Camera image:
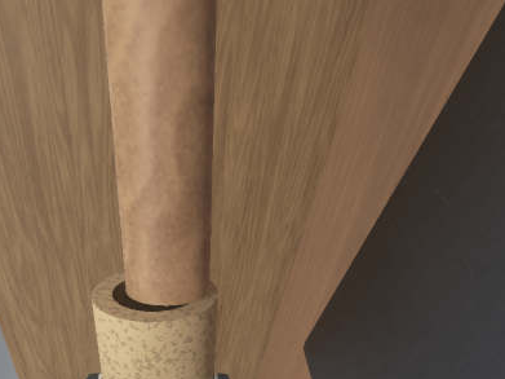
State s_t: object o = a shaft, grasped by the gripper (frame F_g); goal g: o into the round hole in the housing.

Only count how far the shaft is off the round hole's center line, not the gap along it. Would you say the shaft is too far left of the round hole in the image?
No
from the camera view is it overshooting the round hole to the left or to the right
to the right
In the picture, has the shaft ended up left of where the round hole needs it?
No
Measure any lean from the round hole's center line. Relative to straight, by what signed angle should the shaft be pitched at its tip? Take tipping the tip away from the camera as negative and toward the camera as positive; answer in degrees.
-3°
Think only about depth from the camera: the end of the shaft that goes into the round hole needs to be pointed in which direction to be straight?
Away from the camera
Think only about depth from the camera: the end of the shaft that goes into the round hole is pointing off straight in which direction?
Toward the camera
